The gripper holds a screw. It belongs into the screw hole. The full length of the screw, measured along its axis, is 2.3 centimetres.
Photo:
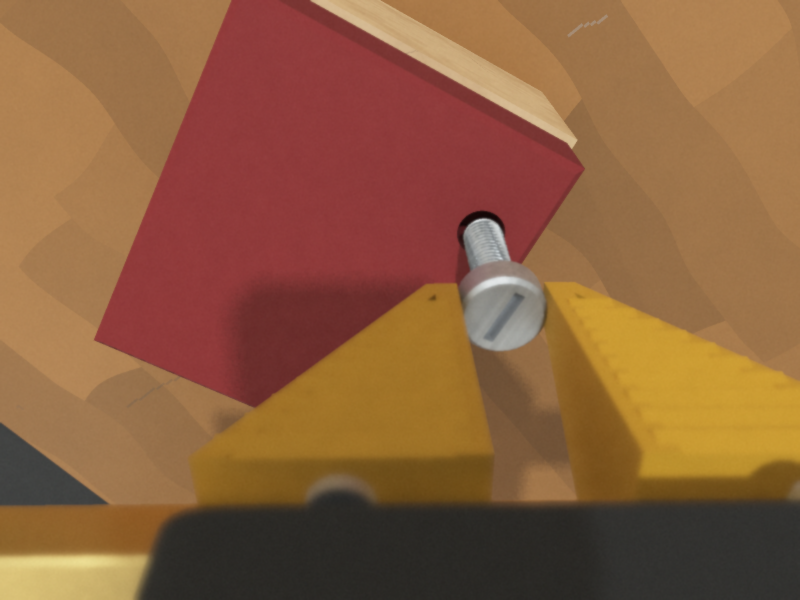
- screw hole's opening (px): (481, 233)
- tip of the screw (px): (482, 235)
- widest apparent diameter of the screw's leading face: 38 px
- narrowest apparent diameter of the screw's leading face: 33 px
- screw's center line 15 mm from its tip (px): (495, 286)
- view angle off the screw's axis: 28°
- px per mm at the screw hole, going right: 6.5
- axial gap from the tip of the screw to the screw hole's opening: 3 mm
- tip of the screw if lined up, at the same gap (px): (482, 239)
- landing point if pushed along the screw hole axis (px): (481, 228)

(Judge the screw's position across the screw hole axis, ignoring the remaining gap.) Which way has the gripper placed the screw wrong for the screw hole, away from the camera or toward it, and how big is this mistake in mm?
Toward the camera, 1 mm.

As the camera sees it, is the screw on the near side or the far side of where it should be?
the near side

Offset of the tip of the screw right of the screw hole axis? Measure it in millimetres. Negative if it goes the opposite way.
0

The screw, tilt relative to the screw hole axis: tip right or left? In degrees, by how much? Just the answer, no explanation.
0°

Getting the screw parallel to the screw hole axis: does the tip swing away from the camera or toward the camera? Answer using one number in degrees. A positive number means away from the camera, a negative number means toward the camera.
5
